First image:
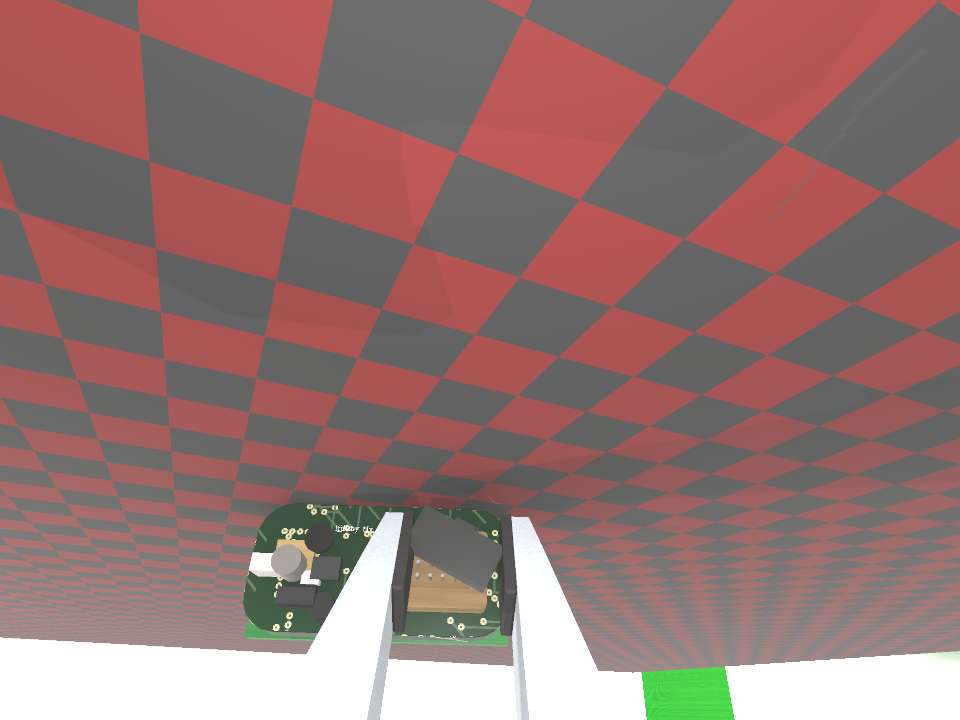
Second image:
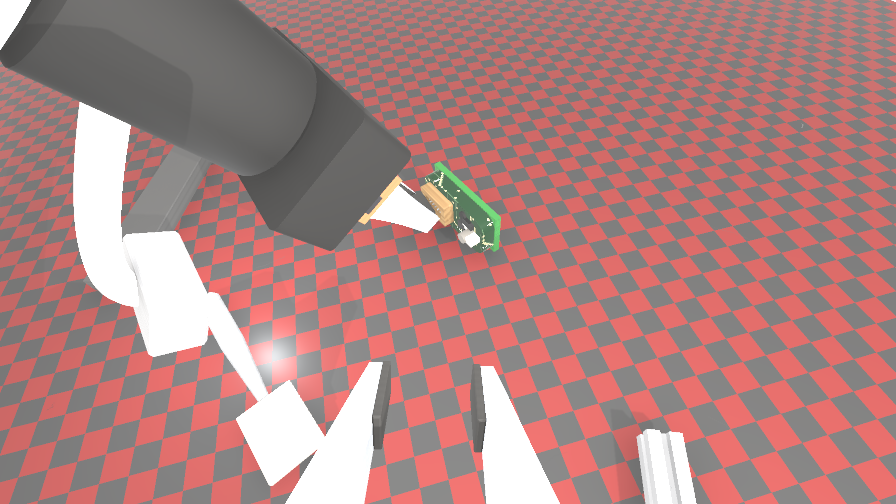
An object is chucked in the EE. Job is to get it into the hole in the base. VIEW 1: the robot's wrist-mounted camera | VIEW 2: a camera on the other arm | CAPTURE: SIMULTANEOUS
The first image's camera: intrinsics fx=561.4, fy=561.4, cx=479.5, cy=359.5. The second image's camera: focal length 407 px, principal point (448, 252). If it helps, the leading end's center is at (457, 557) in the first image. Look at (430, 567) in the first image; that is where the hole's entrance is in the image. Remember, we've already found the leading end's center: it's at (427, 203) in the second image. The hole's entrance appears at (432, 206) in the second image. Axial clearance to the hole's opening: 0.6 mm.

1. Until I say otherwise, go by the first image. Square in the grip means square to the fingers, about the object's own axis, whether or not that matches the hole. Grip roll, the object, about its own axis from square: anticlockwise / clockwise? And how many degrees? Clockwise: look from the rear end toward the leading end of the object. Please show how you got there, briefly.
Across its leading end, its midline runs from (424, 539) to (491, 576)
Square in the fingers, that would run from (419, 556) to (495, 558)
So it's rolled about 26° clockwise
Answer: 26° clockwise
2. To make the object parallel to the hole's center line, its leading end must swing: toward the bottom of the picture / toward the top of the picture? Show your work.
Leading end at (457, 557)
10 mm back along its center line: (455, 549)
If it were straight, that would be at (457, 547)
The difference has a component of 1.9 px toward the bottom of the picture
At about 4.65 px/mm, that's 1.9 / 4.65 = 0.4 mm
Its rear end leans asin(0.4 / 10) = 2° that way, so its leading end points toward the top of the picture
Answer: Down
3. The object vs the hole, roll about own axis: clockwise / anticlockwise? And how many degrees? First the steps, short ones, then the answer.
Across its leading end, its midline runs from (424, 539) to (491, 576)
Matched to the hole, that would run from (419, 556) to (495, 558)
So it's rolled about 26° clockwise
Answer: 26° clockwise
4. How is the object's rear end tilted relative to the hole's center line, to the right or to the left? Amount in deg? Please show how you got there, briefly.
Leading end at (457, 557)
10 mm back along its center line: (455, 549)
If it were straight, that would be at (457, 547)
The difference has a component of 2.2 px to the left
At about 4.53 px/mm, that's 2.2 / 4.53 = 0.5 mm
Its rear end leans asin(0.5 / 10) = 3° that way, so its leading end points to the right
Answer: 3° left
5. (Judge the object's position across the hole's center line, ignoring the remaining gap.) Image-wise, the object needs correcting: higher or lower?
Lower
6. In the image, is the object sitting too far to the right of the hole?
Yes
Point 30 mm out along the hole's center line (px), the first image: (425, 533)
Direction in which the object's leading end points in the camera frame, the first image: [0.00, 0.49, 0.87]
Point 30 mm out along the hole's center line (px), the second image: (394, 227)
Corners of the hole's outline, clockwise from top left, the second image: (424, 193), (440, 209), (441, 219), (425, 203)
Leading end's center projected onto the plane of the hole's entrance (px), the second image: (427, 203)
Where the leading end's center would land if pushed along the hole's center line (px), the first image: (457, 558)
